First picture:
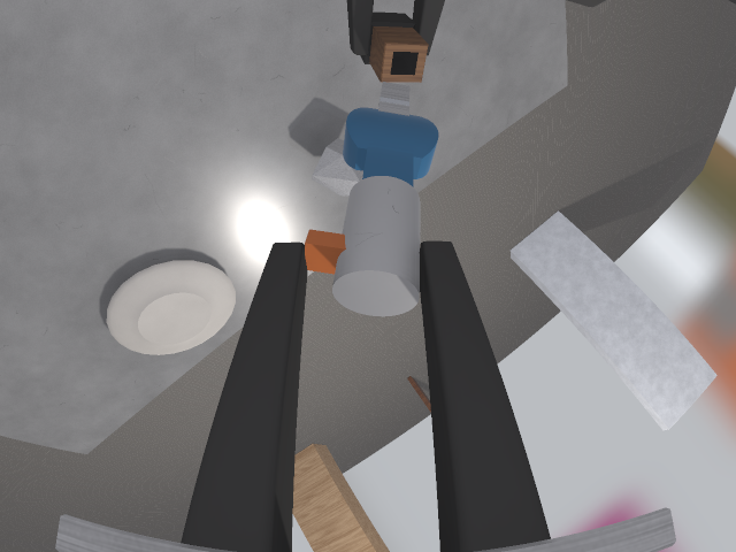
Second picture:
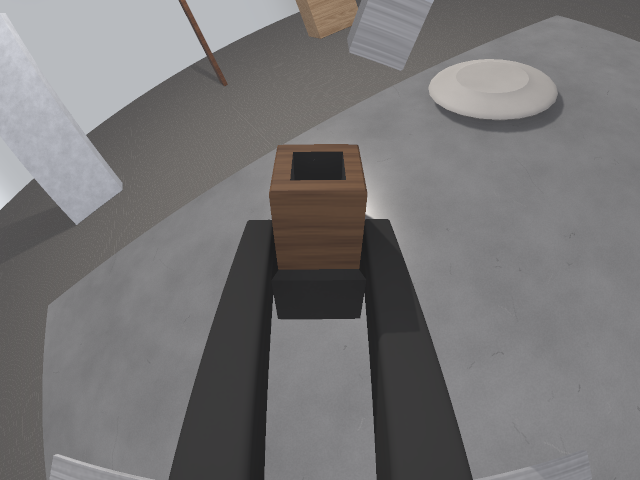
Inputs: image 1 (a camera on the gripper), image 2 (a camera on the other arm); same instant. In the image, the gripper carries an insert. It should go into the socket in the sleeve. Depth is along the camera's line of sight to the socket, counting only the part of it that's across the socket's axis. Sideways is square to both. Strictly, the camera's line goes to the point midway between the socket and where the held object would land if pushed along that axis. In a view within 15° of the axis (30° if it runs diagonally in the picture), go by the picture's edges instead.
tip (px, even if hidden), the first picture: (394, 94)
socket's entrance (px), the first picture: (404, 63)
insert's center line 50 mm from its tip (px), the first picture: (385, 188)
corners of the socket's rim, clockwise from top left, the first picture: (393, 51), (418, 52), (414, 75), (390, 74)
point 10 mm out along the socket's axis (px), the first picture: (412, 74)
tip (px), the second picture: (372, 54)
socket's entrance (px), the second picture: (318, 165)
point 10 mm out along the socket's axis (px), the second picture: (317, 115)
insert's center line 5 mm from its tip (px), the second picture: (383, 28)
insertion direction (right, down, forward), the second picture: [0.00, 0.71, 0.70]
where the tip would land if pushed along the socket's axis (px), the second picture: (365, 156)
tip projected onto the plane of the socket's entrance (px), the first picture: (379, 70)

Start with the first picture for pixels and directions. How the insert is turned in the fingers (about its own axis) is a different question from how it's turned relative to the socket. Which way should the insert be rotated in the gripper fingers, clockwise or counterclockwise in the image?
Counterclockwise

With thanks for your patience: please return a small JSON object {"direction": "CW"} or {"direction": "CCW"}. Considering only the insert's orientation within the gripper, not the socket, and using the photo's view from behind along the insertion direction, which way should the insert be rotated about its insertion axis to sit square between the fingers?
{"direction": "CCW"}

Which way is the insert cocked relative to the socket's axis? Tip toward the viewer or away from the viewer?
away

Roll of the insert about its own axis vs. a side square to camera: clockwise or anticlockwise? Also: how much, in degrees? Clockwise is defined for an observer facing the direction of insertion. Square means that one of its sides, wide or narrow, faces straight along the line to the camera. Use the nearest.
clockwise, 5 degrees

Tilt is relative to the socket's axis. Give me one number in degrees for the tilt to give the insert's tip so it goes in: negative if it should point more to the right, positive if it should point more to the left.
+14°
